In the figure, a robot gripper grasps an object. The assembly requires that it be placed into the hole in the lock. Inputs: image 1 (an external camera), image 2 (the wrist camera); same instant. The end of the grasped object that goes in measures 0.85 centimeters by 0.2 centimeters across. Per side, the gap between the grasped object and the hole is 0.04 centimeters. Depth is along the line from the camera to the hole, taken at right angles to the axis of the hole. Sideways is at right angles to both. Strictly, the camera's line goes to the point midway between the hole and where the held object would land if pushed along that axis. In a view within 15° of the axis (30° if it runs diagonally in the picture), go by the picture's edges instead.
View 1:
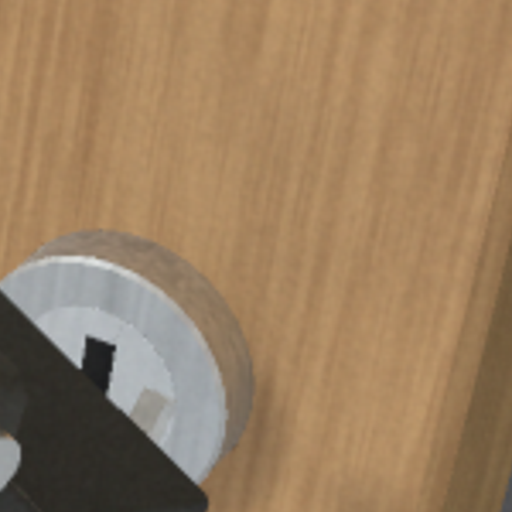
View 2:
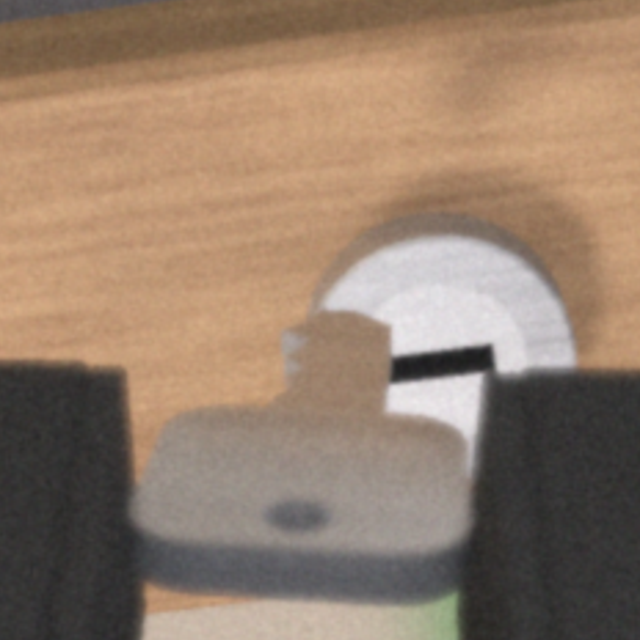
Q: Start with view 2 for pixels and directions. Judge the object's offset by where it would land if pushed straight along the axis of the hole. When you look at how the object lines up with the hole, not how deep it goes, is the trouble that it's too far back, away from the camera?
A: No

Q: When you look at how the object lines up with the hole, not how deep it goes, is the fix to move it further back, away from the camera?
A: Yes

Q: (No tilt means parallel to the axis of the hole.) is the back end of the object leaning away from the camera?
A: no

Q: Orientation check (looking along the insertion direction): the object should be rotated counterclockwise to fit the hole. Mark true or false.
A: True
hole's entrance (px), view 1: (93, 387)
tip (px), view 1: (160, 408)
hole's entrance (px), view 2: (440, 363)
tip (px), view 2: (338, 322)
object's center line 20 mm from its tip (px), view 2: (318, 426)
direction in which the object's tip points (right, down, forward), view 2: [0.08, -0.15, 0.99]
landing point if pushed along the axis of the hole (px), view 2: (336, 269)
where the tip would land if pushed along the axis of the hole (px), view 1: (217, 351)
